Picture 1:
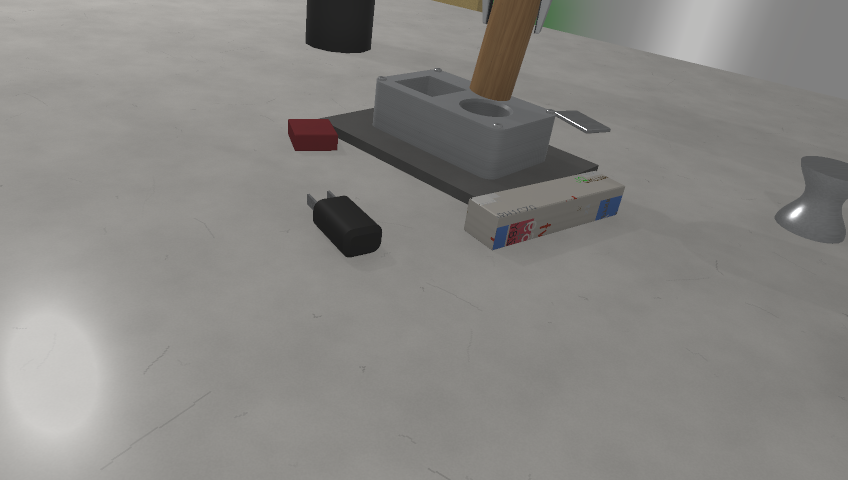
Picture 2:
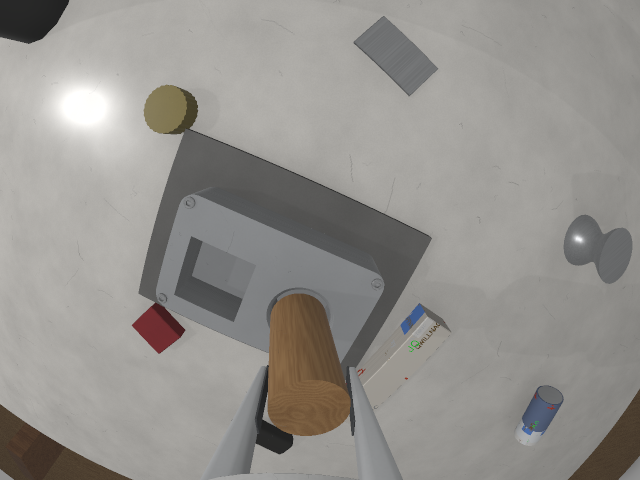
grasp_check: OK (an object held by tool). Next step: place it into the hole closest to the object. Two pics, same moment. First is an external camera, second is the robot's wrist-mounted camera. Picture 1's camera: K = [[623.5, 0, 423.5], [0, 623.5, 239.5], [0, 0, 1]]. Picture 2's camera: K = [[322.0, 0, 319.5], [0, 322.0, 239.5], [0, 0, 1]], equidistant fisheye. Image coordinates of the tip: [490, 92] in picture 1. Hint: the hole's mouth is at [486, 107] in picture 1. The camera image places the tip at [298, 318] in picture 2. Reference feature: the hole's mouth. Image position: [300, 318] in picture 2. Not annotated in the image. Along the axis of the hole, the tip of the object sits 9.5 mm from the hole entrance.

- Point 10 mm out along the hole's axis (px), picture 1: [488, 93]
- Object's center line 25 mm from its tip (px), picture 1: [500, 57]
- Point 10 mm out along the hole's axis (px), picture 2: [298, 327]
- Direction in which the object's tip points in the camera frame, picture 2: [-0.12, -0.27, 0.95]
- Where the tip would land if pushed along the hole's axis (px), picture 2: [299, 310]
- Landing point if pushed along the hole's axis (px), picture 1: [487, 105]
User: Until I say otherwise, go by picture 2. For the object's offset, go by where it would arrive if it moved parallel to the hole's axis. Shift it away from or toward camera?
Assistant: Away
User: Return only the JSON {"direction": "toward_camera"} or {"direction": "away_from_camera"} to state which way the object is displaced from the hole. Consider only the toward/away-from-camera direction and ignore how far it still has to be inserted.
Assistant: {"direction": "toward_camera"}
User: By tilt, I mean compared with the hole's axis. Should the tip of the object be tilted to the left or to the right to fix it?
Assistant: The tip should be tilted to the right.
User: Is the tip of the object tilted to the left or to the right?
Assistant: The tip is tilted to the left.
